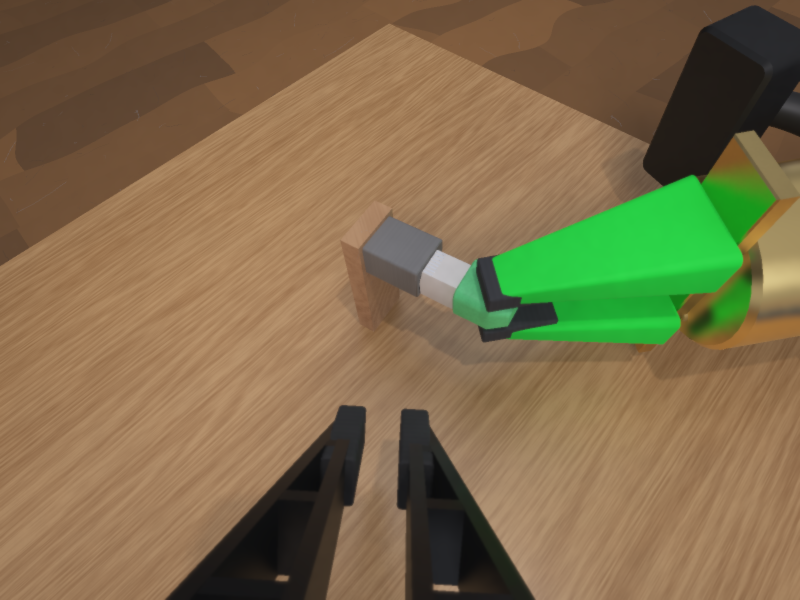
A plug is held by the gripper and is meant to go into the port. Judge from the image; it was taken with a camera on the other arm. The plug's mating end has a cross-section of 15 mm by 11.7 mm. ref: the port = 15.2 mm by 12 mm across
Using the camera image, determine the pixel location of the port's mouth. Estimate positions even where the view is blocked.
(430, 269)
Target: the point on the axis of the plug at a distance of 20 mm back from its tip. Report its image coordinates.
(479, 293)
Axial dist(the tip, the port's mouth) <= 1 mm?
Yes
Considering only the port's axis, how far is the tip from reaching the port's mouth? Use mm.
0 mm
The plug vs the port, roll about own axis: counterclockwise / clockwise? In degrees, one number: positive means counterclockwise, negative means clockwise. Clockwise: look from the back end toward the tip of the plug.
5
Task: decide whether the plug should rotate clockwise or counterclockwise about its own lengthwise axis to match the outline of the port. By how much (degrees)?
5° clockwise
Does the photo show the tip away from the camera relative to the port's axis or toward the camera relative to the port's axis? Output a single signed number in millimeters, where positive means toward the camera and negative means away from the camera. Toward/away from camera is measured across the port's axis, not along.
1
